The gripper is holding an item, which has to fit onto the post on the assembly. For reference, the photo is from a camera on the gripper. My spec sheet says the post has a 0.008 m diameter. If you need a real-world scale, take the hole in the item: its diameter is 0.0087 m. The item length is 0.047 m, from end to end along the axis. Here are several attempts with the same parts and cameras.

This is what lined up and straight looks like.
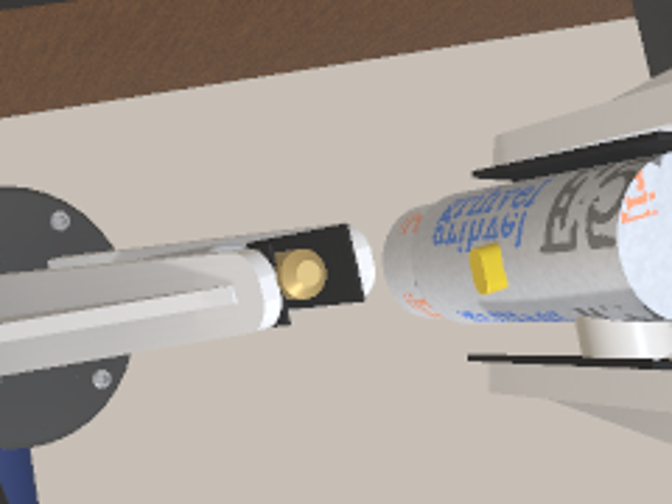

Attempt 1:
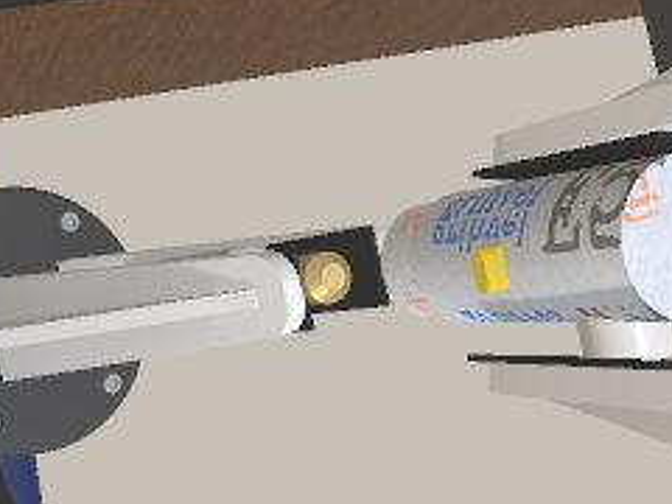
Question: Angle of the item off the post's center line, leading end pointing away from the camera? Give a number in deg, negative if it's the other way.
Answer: -0.7

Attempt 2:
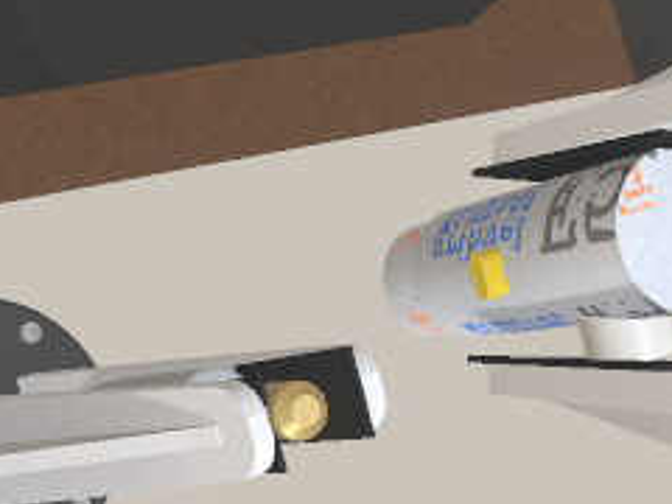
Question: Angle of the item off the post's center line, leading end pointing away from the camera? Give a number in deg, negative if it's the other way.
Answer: 0.0

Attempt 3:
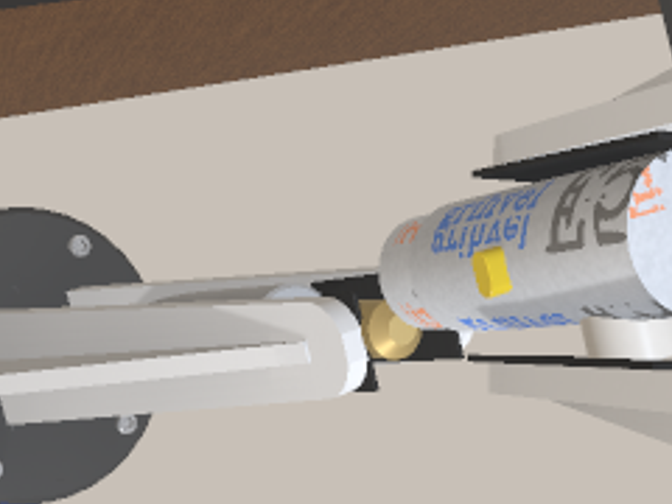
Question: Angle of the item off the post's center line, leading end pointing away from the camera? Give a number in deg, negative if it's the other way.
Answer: -1.8

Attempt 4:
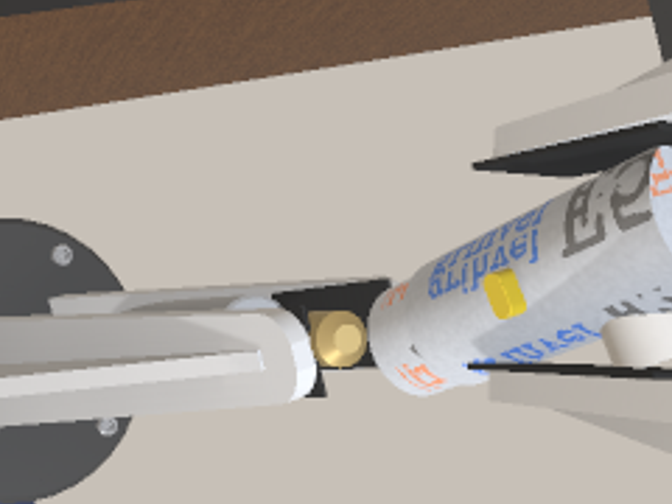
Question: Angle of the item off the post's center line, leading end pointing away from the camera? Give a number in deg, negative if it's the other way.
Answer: -9.1

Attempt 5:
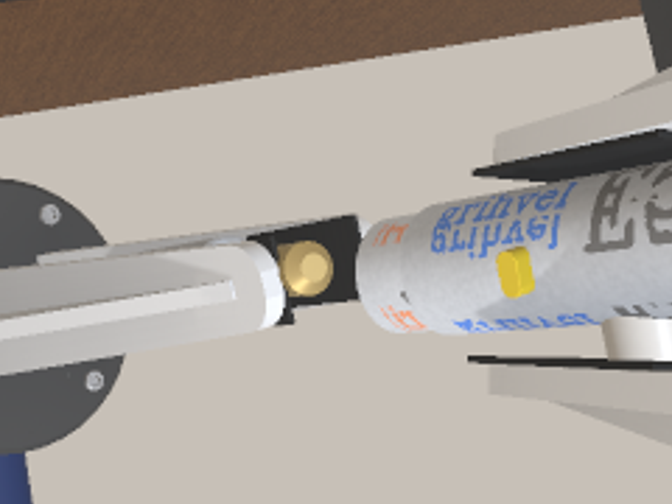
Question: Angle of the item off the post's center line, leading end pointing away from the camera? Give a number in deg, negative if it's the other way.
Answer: -16.3

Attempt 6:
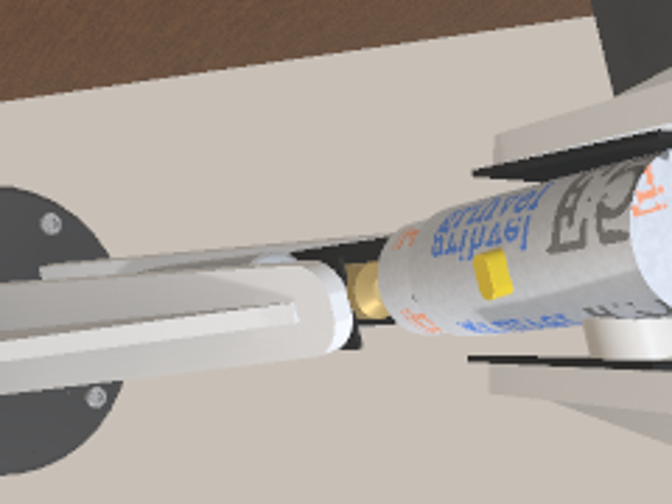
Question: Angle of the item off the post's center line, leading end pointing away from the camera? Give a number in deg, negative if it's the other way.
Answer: 0.6

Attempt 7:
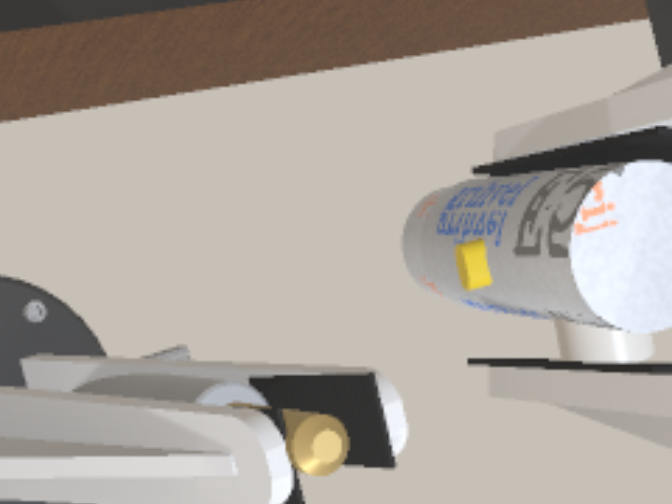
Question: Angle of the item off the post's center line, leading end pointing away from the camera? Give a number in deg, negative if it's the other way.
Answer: 9.1
